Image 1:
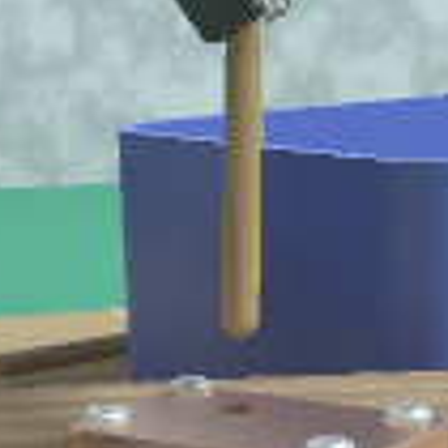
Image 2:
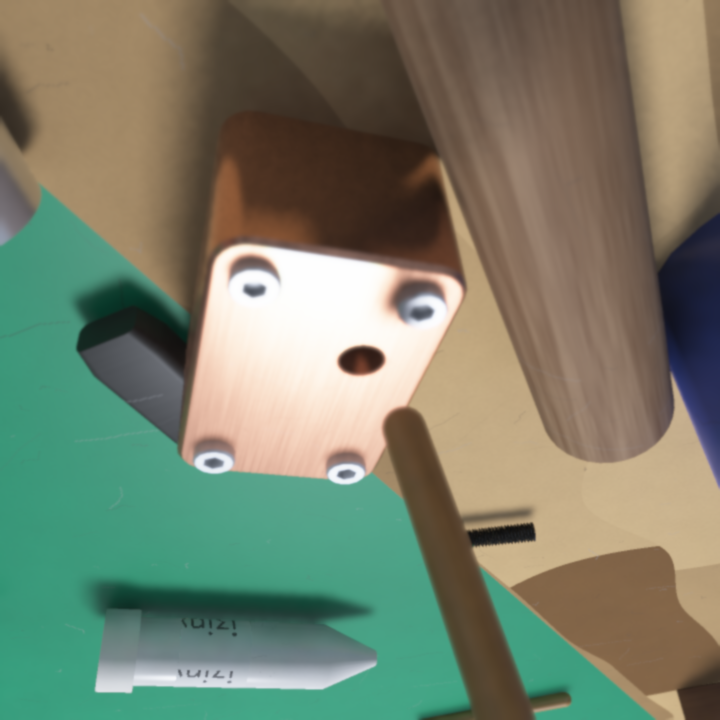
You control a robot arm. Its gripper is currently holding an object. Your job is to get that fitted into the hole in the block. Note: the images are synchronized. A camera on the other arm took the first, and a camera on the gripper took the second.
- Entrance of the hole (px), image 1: (241,408)
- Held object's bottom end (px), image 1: (239,338)
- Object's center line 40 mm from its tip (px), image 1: (243,59)
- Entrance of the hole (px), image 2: (361,360)
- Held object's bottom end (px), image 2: (398,411)
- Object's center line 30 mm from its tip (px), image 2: (480,647)
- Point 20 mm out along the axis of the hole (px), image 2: (373,493)
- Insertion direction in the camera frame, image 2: [-0.07, -0.77, 0.64]
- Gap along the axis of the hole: 9.5 mm
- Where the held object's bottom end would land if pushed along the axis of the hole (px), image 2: (390,352)
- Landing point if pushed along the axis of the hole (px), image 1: (241,402)

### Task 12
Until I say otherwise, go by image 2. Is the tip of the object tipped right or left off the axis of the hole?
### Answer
Left

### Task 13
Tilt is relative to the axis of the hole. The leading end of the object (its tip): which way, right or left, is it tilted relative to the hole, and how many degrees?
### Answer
Left, 10°

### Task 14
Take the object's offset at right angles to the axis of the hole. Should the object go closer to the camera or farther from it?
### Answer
Farther
